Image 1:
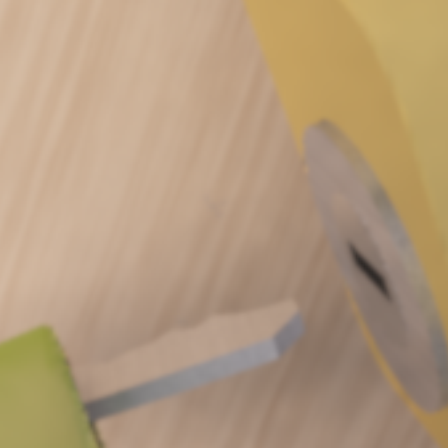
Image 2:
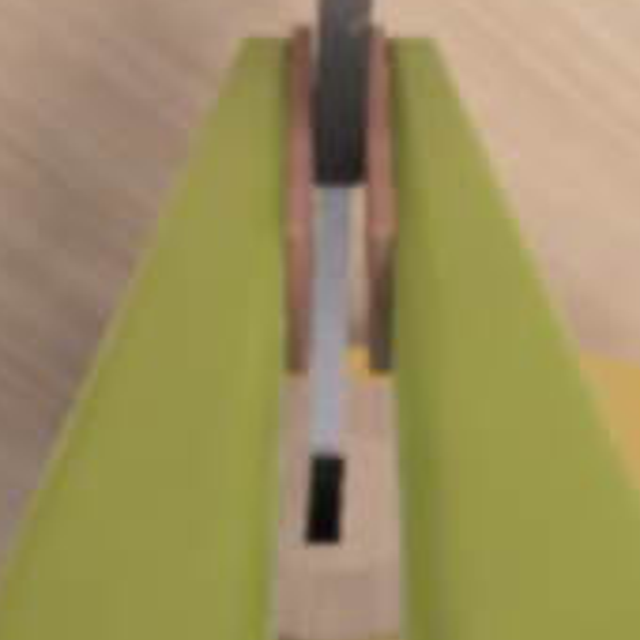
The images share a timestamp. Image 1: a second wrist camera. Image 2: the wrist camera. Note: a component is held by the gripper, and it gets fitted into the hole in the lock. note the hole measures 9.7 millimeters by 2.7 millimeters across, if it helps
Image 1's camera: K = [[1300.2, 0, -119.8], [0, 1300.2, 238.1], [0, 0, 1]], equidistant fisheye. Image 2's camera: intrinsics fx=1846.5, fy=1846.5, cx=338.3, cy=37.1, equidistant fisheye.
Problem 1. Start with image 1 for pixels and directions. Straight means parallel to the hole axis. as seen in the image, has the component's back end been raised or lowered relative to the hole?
it's been raised.

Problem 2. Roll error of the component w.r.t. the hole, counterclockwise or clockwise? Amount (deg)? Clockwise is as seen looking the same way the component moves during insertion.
2 degrees counterclockwise

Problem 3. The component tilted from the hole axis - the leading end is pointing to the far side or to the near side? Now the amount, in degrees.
4 degrees to the near side

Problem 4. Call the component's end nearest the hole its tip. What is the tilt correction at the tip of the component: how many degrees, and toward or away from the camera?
4° away from the camera
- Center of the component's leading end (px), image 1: (299, 314)
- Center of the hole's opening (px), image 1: (369, 270)
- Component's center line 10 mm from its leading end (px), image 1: (190, 353)
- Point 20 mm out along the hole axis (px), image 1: (163, 363)
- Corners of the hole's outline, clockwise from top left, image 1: (347, 238), (384, 277), (393, 304), (355, 264)
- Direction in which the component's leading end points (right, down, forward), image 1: [0.91, -0.34, -0.22]
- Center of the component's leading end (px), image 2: (324, 442)
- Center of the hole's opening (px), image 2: (325, 499)
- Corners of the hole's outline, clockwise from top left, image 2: (310, 454), (346, 455), (341, 547), (302, 545)
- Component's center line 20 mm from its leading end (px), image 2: (335, 188)
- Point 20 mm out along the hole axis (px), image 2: (324, 280)
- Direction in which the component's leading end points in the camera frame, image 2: [-0.04, 0.92, 0.40]
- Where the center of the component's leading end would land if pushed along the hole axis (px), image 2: (325, 520)
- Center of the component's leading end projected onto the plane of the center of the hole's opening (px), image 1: (377, 278)

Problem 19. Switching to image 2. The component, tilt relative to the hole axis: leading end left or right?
Left

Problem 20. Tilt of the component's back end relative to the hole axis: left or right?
Right

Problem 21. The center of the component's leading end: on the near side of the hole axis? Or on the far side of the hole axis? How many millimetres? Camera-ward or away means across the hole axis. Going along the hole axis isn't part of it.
2 mm to the near side
